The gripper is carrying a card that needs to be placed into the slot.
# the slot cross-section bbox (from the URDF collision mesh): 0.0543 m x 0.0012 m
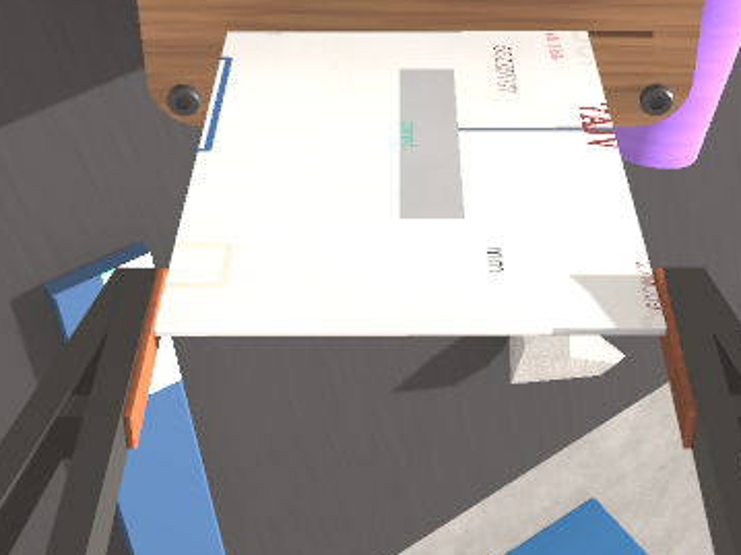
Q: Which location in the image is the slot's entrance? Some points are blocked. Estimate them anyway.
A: (472, 34)
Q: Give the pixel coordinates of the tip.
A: (407, 33)
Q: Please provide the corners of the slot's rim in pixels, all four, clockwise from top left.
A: (299, 31), (646, 31), (645, 38), (300, 38)
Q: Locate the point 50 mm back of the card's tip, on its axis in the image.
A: (408, 181)
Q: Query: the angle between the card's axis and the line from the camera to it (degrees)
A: 21°
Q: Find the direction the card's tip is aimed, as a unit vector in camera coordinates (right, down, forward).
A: [-0.01, -0.49, 0.87]
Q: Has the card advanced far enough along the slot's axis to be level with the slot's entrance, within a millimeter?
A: yes
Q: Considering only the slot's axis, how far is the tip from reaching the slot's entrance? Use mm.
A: 0.3 mm
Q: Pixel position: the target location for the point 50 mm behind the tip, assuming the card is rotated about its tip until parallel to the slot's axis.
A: (407, 241)
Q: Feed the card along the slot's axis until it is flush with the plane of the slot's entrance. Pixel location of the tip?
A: (407, 32)
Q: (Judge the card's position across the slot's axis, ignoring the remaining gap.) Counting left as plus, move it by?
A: -9.8 mm
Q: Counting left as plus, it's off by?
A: 9.8 mm
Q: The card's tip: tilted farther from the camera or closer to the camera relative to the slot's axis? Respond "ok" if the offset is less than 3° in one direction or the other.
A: farther
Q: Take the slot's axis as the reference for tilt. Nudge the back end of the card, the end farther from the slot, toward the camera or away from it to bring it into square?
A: Away from it
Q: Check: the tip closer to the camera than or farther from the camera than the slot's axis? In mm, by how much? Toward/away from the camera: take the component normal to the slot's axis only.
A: closer, 0.7 mm
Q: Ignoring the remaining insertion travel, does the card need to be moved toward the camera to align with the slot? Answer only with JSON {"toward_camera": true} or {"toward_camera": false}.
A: {"toward_camera": false}
